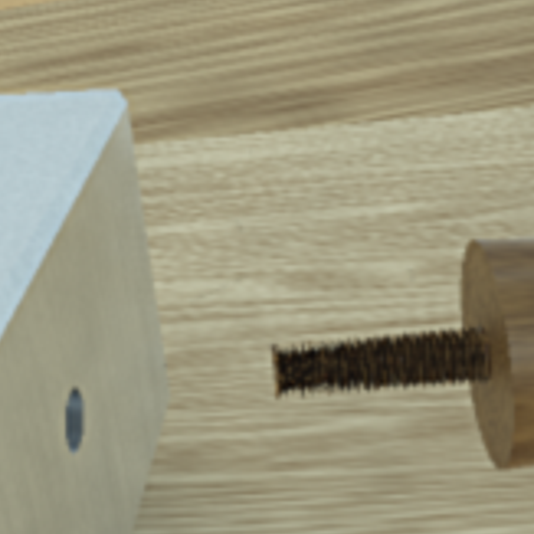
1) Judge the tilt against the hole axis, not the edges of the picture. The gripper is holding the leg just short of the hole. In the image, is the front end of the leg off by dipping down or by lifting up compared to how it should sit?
down
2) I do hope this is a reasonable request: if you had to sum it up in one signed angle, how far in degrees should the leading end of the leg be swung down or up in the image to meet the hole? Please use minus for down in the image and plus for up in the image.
+6°
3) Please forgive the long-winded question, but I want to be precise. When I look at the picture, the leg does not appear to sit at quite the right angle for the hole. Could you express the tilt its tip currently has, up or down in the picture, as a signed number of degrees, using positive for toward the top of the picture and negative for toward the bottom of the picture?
-6°
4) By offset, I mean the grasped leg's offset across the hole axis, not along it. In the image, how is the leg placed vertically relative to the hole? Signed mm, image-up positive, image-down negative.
+5.4 mm
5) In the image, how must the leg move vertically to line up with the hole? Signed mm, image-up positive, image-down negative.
-5.4 mm
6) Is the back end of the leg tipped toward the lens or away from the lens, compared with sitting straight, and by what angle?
Away from the lens, 7°
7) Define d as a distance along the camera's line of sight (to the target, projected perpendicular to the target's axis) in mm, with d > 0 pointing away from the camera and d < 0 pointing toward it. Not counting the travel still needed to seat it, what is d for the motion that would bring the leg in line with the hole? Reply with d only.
3.9
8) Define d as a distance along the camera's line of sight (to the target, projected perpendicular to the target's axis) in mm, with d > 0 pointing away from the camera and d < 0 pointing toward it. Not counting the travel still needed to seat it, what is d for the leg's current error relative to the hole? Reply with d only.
-3.9
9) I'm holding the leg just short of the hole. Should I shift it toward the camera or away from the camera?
I should shift it away from the camera.
